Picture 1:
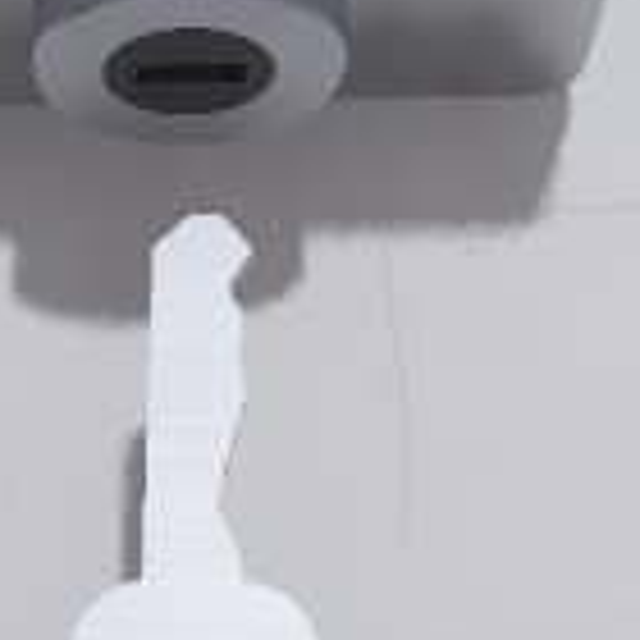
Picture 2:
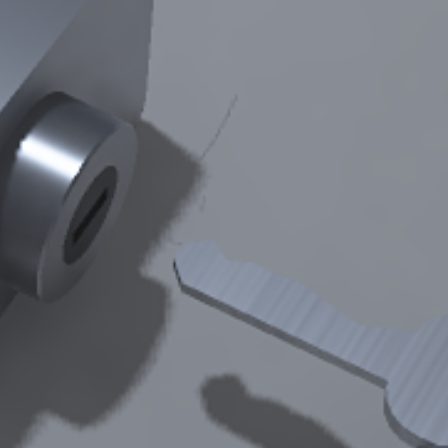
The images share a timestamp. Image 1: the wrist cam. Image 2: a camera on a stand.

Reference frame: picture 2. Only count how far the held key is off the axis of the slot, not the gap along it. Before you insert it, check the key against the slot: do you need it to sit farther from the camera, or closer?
Closer
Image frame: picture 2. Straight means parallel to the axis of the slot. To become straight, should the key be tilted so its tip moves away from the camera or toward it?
It should be tilted so its tip moves toward the camera.
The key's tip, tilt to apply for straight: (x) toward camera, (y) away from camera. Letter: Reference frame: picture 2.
x
